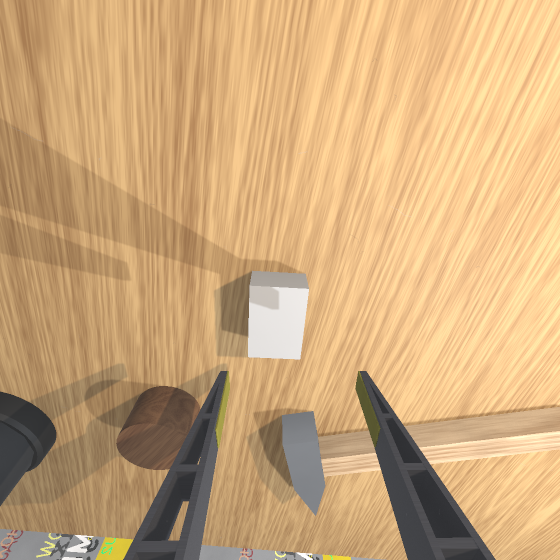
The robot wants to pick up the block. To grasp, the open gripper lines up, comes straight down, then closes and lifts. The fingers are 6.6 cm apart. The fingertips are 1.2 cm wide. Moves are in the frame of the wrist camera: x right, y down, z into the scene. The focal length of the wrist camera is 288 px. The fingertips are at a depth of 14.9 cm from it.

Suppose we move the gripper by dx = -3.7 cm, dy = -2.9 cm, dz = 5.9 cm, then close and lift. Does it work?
No

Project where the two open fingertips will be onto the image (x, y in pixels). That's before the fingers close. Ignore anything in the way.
[192, 310] and [283, 311]

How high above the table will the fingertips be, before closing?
0.5 cm

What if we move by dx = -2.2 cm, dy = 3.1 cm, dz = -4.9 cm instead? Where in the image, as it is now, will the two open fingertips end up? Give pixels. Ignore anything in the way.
[141, 519] and [331, 517]

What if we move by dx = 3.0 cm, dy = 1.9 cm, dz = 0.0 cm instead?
[287, 415] and [413, 415]

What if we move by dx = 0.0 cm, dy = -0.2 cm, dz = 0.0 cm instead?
[229, 375] and [356, 375]

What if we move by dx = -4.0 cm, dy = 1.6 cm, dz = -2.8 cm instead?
[121, 441] and [278, 441]

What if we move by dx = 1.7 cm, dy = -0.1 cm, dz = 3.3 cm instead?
[264, 360] and [368, 360]

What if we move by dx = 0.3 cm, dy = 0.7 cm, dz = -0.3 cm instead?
[235, 396] and [364, 395]

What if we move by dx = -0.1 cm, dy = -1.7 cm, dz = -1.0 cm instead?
[224, 351] and [360, 352]

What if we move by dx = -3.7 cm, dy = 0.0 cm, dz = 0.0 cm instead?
[157, 379] and [284, 379]
